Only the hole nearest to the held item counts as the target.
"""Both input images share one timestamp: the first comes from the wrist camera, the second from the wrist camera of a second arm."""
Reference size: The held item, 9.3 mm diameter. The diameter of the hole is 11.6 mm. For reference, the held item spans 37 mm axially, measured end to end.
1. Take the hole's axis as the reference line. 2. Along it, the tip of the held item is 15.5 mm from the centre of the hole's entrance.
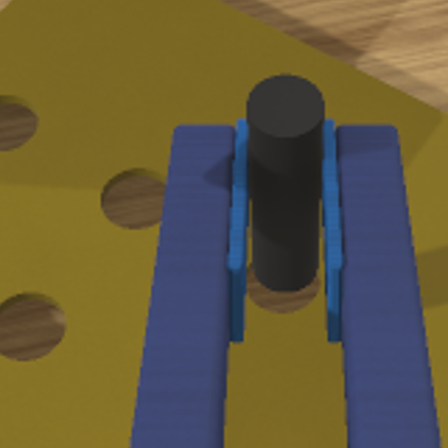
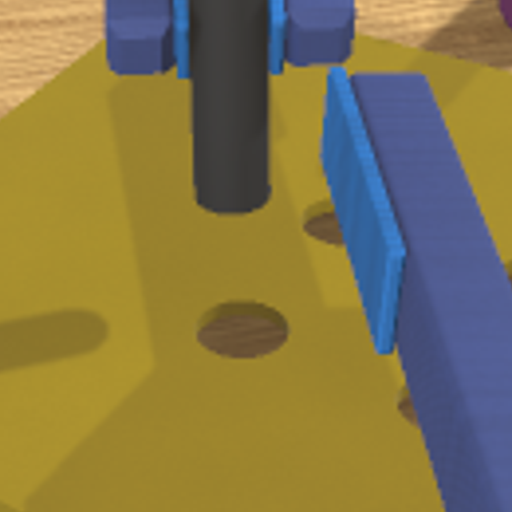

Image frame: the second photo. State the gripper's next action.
Move the held item 1.0 mm right and 6.8 mm towards the camera. Then slide it straight in.
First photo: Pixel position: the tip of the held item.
(285, 263)
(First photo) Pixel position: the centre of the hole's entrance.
(282, 279)
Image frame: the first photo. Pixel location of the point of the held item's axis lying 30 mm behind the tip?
(285, 139)
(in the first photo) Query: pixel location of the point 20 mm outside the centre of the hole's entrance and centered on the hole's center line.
(280, 205)
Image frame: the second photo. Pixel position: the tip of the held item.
(232, 194)
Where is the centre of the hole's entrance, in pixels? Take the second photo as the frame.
(241, 329)
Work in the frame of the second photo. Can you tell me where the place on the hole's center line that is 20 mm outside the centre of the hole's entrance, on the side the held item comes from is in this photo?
(241, 194)
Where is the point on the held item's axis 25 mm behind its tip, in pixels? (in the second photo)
(227, 11)
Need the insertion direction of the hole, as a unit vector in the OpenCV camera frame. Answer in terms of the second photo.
[0.07, 0.84, 0.53]
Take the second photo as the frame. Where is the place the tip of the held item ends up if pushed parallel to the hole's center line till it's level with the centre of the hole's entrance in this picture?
(233, 296)
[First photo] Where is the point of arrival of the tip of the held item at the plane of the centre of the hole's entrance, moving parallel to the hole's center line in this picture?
(286, 318)
